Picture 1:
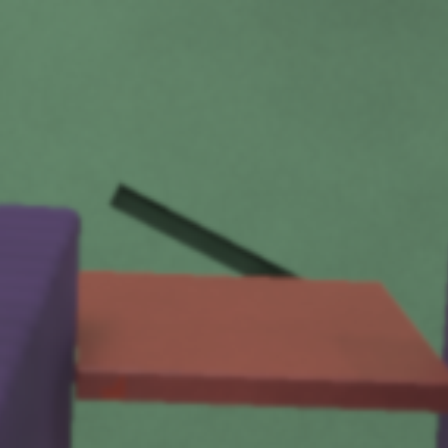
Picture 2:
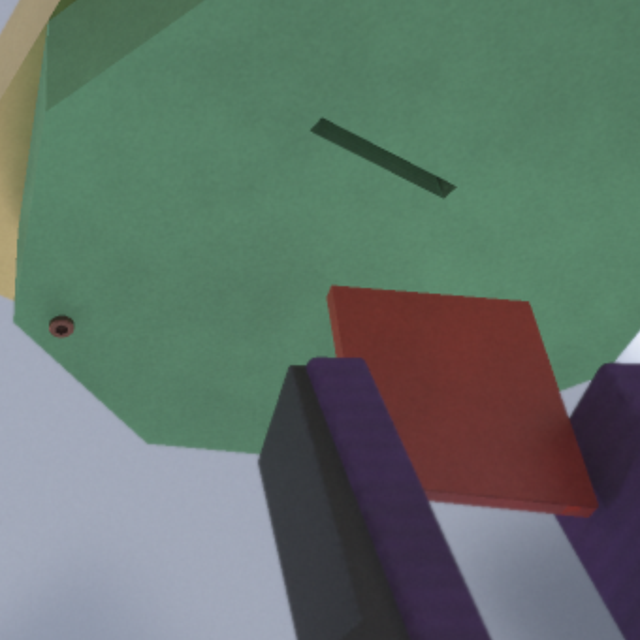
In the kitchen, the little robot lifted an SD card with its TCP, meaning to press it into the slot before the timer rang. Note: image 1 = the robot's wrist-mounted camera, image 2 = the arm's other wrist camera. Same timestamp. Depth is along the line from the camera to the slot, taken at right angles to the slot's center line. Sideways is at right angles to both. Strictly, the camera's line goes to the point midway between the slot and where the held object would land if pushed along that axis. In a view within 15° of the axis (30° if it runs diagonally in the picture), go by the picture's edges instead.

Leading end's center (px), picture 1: (229, 288)
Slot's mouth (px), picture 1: (228, 253)
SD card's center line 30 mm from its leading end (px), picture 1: (265, 383)
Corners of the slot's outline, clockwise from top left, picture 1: (119, 182), (349, 301), (337, 324), (107, 205)
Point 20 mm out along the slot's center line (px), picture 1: (236, 297)
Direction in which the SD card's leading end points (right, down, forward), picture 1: [-0.06, -0.02, 1.00]
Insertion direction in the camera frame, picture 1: [-0.02, -0.02, 1.00]
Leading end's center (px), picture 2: (425, 298)
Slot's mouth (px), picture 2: (384, 159)
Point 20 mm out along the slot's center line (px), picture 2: (413, 252)
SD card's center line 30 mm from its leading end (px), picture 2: (473, 486)
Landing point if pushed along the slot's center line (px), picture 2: (386, 171)
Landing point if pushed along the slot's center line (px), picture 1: (220, 232)
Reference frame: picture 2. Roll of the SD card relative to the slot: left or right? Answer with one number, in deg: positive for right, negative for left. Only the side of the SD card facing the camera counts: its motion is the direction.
-25
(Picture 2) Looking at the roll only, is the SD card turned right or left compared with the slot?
Left
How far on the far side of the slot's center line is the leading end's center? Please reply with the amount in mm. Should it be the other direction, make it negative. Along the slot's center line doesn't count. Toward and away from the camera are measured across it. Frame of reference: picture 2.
2
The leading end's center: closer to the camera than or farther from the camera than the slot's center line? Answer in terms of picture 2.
Farther
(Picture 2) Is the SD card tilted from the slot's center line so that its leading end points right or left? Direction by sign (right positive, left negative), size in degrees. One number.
2
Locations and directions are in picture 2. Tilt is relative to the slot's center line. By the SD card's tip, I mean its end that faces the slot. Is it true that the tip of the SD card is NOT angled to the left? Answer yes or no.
yes
